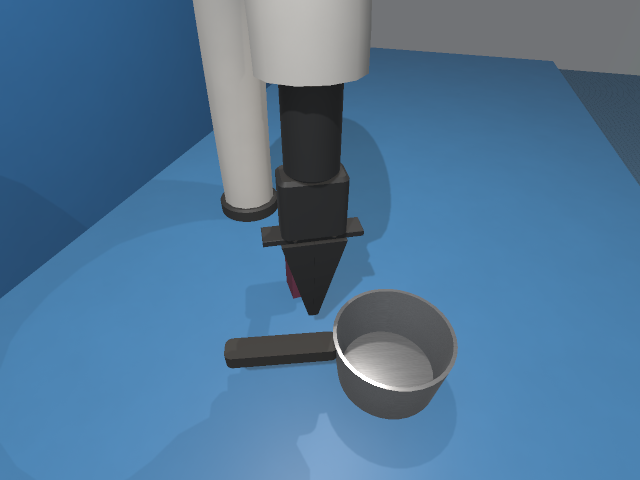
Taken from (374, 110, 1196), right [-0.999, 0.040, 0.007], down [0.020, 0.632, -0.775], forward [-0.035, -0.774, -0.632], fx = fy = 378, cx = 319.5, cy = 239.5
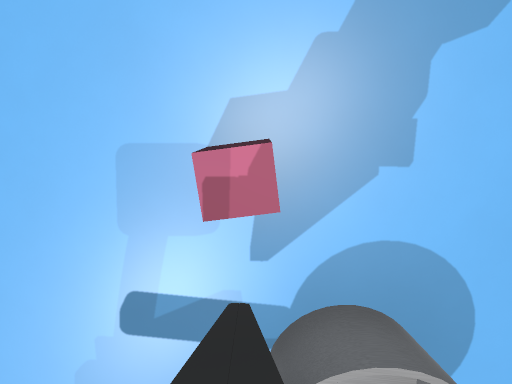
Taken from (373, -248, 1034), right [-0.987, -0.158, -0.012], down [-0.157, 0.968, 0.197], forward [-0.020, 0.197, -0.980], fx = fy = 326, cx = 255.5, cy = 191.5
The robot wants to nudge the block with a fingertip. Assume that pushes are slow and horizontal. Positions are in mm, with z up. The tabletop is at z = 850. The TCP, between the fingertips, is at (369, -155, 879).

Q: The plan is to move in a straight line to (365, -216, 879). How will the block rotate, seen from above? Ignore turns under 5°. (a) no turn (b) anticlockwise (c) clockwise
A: b
